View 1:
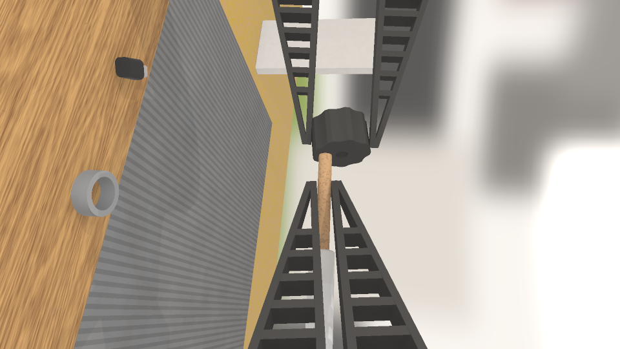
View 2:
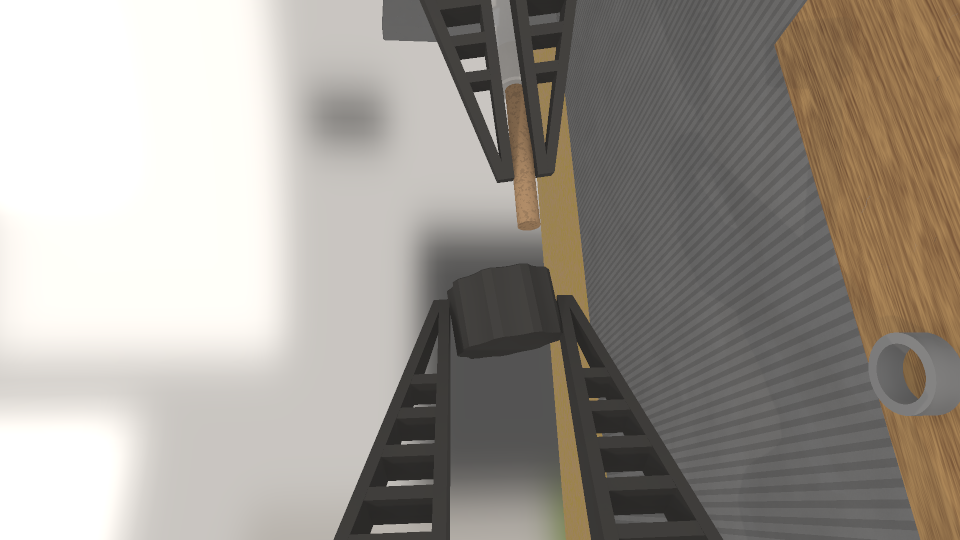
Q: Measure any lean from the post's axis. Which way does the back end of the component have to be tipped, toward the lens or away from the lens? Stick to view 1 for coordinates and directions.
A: Toward the lens

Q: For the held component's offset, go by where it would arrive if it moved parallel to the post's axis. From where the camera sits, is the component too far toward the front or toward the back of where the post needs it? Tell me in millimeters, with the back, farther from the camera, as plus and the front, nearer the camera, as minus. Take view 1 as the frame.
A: +18.0 mm

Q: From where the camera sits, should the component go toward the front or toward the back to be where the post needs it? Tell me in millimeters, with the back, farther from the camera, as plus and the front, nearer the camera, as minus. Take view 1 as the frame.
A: -18.0 mm

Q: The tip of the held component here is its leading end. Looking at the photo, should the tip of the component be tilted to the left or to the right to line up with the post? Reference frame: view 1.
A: To the left.

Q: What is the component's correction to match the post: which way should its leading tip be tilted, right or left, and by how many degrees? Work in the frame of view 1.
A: Left, 7 degrees

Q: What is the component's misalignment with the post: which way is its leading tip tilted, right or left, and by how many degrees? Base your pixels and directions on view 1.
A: Right, 7 degrees

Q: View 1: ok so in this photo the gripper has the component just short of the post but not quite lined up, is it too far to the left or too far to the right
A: too far to the right

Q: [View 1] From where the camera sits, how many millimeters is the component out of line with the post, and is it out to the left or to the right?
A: 8.0 mm, to the right

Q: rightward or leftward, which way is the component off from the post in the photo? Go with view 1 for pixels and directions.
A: rightward
